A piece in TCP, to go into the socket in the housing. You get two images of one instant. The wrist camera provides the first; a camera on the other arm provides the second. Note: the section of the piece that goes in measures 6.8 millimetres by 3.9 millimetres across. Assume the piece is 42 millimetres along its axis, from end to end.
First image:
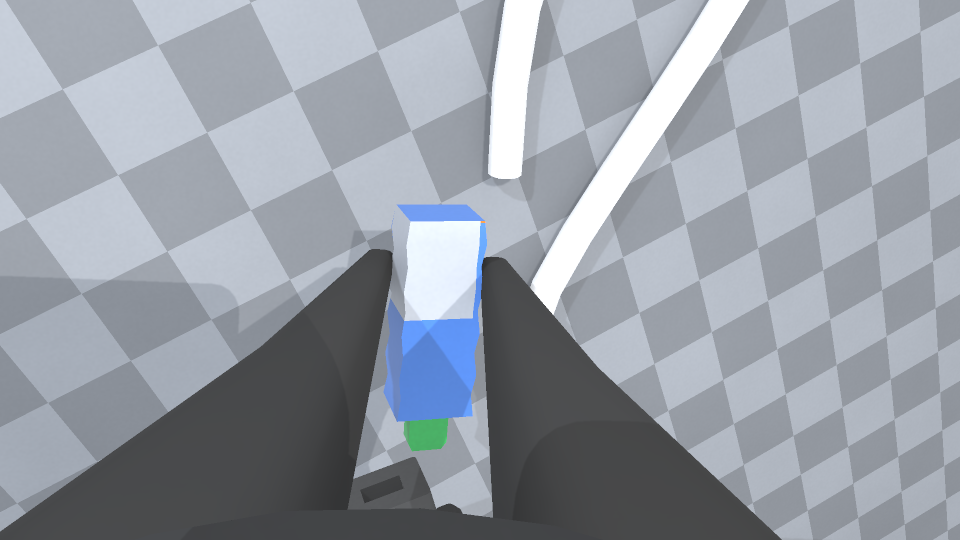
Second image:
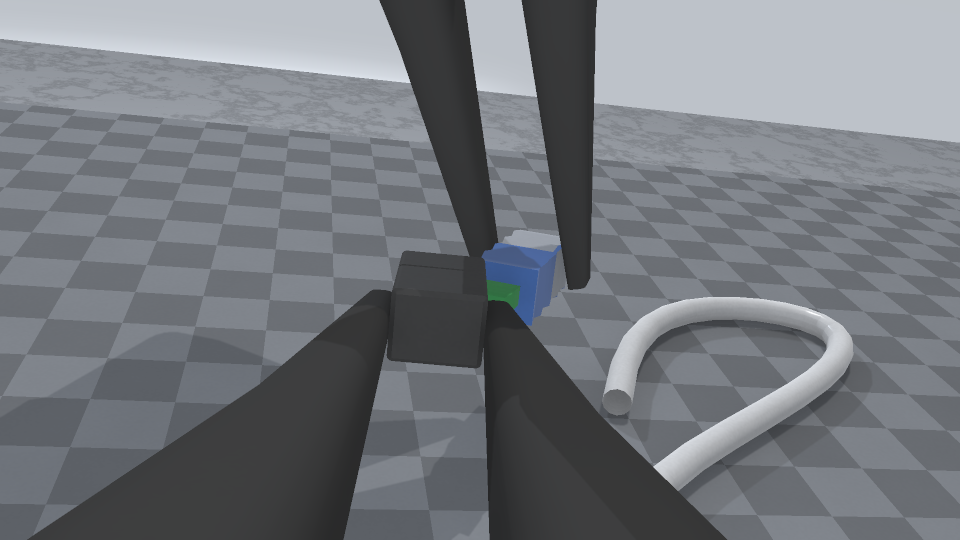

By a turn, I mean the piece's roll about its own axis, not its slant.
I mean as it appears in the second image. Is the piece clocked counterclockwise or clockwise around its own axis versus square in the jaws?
clockwise
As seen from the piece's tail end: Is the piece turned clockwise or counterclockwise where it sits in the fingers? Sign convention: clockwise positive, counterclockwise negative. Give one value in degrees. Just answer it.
-16
